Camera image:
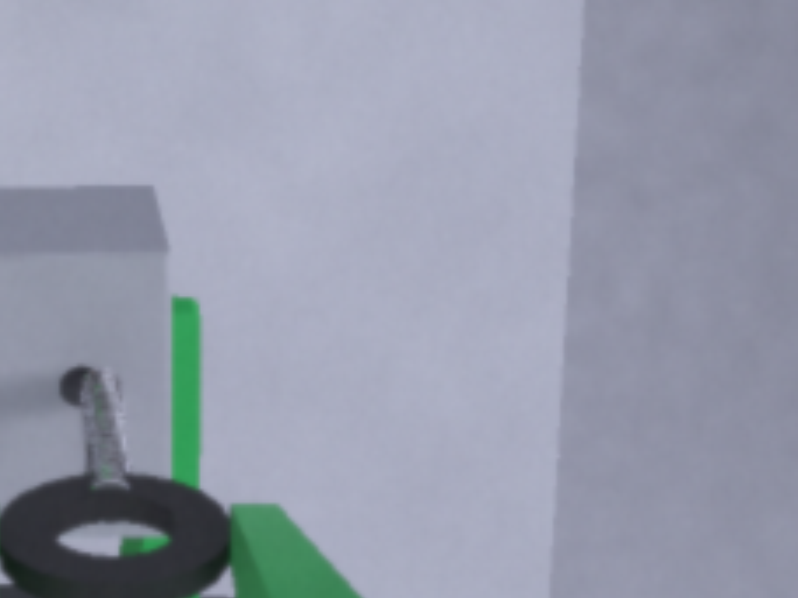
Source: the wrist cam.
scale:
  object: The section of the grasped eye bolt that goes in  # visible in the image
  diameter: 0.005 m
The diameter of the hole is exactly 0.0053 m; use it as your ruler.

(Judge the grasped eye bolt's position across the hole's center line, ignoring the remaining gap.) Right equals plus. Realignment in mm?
-2.4 mm

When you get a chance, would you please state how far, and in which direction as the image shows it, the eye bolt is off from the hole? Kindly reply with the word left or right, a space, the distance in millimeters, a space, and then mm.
right 2.4 mm

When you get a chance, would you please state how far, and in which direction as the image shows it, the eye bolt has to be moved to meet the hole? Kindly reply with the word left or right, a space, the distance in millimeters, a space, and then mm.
left 2.4 mm
